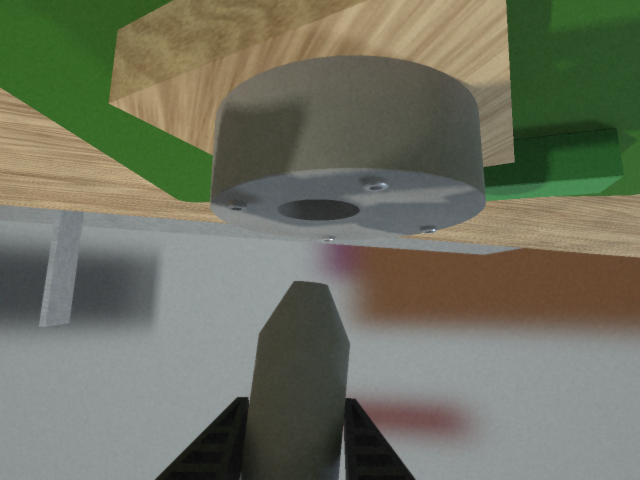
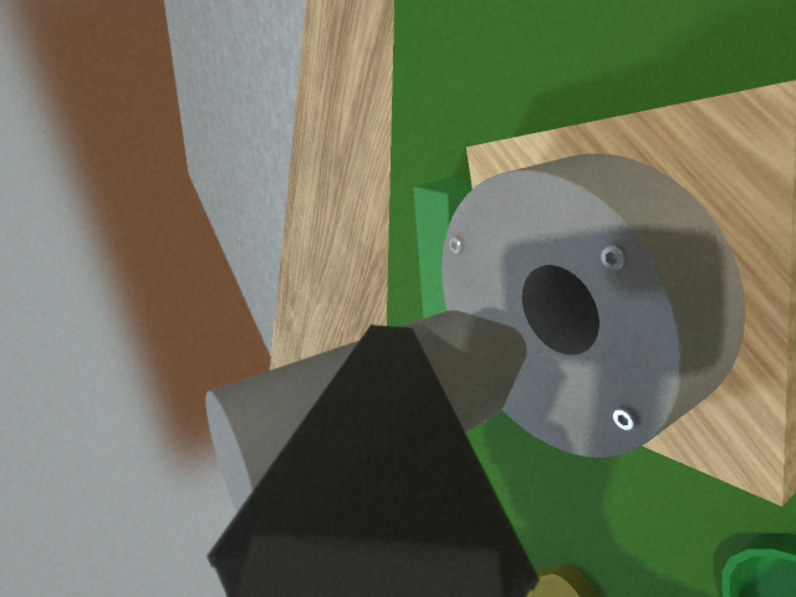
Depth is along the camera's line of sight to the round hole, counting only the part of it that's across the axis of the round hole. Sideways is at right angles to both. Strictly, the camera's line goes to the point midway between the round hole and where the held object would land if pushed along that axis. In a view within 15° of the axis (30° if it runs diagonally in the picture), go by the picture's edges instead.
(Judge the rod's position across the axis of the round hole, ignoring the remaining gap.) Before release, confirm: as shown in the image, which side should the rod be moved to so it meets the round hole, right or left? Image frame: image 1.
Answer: Right
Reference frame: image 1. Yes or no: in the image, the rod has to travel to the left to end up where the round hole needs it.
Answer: No
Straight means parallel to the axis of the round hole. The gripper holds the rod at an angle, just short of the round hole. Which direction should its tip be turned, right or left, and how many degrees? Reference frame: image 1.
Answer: Left, 6 degrees
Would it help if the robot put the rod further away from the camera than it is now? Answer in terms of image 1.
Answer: Yes
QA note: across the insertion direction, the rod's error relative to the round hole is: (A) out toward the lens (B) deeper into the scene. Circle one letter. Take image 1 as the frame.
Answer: A
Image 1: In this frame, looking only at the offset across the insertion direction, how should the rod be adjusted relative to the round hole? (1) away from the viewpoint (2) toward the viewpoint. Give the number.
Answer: 1
